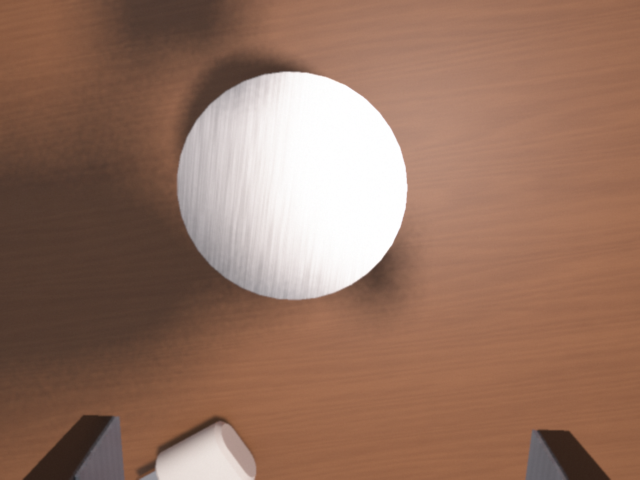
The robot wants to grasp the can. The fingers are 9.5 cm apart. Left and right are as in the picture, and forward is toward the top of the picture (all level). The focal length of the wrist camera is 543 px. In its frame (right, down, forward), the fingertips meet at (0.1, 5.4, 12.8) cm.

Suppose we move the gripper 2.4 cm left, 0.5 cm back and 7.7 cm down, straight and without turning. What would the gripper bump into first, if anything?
Nothing

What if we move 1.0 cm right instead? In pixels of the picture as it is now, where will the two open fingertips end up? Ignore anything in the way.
(167, 460) and (570, 474)
